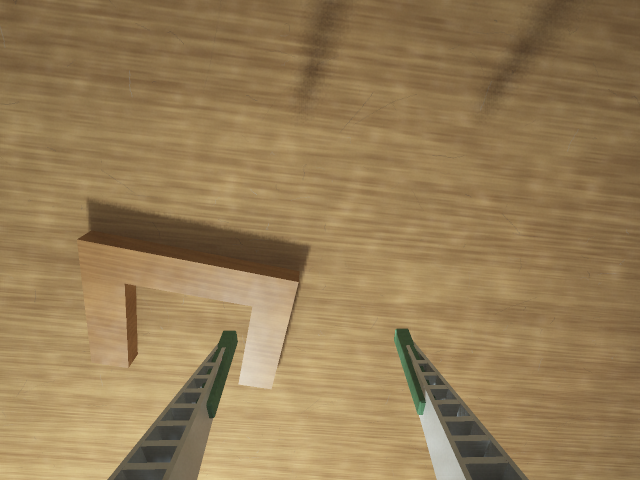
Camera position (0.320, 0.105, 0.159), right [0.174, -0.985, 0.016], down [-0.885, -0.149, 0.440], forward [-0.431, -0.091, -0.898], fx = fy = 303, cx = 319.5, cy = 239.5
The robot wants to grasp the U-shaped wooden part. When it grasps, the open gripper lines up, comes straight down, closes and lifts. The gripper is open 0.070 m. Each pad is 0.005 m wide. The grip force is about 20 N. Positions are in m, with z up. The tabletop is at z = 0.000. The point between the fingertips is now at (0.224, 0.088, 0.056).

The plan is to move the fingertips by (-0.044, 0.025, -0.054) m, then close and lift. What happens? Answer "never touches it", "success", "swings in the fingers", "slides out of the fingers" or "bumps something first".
success

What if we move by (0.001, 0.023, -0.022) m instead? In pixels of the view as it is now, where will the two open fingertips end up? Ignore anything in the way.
(200, 297) and (339, 295)

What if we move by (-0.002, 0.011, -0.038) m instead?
(232, 286) and (357, 285)

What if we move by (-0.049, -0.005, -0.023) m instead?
(250, 371) and (369, 370)
